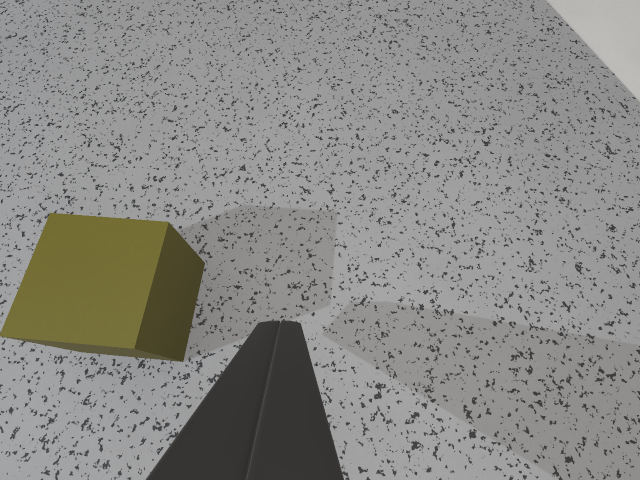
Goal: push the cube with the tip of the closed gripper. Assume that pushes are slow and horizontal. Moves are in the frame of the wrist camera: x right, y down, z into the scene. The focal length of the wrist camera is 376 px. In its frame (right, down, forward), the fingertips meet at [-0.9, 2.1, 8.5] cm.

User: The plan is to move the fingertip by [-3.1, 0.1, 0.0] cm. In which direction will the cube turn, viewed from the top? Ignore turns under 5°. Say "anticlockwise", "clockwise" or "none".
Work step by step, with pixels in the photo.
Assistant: The push goes from [280, 332] to [144, 335].
In the photo, it goes mostly left.
The center of mass is at [121, 292]. Projected to the push's height, it's at [125, 294].
The push's line passes below the center of mass.
Pushing left, below the center of mass, turns it clockwise.
Answer: clockwise
